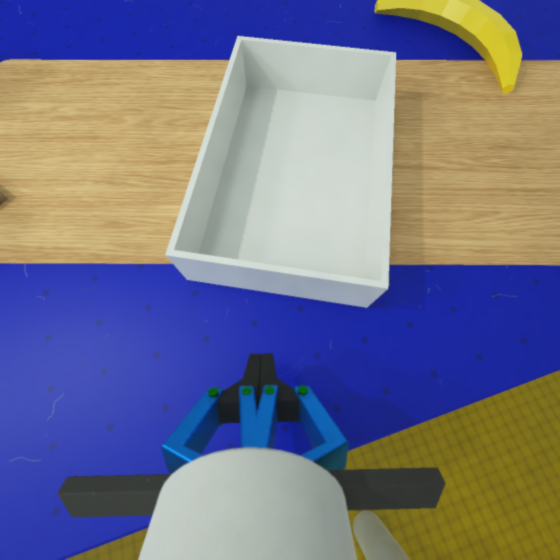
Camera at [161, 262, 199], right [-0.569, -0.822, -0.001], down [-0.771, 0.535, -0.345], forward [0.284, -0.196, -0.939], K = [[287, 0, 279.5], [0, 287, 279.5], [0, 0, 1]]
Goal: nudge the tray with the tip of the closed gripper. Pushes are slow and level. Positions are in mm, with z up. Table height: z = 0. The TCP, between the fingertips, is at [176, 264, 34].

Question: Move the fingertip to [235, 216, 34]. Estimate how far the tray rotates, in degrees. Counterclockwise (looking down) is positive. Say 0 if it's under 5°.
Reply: 0

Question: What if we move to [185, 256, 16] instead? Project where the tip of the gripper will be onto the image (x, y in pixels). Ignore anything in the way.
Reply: [267, 346]
